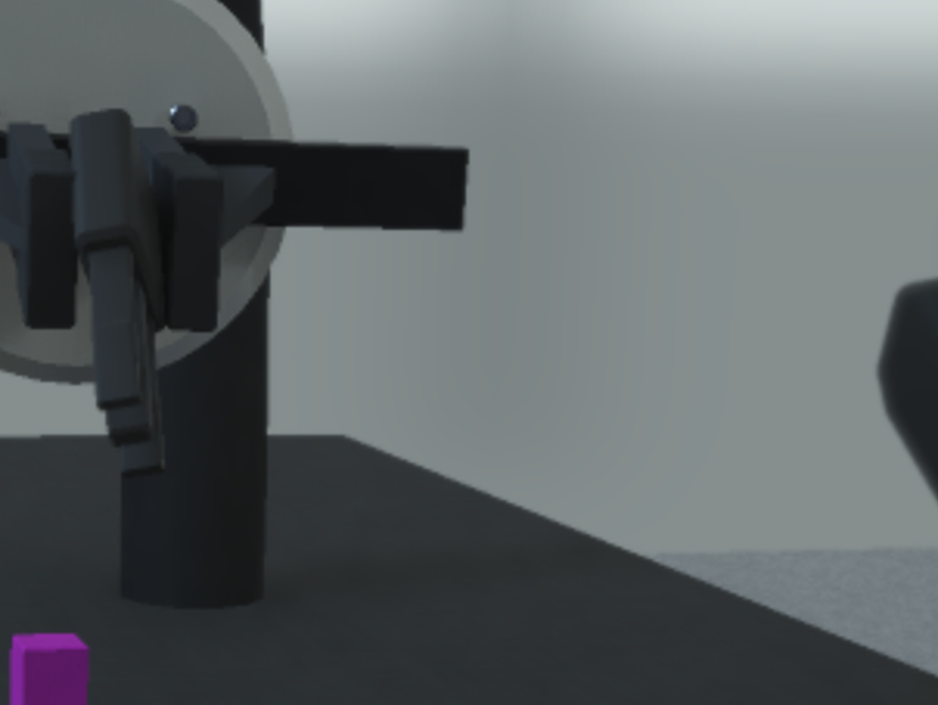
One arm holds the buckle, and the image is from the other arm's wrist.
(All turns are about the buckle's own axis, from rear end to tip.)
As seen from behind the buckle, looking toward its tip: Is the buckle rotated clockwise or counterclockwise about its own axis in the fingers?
Clockwise

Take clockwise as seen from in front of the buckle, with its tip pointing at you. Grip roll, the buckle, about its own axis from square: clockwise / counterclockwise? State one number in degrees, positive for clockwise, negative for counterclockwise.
-17
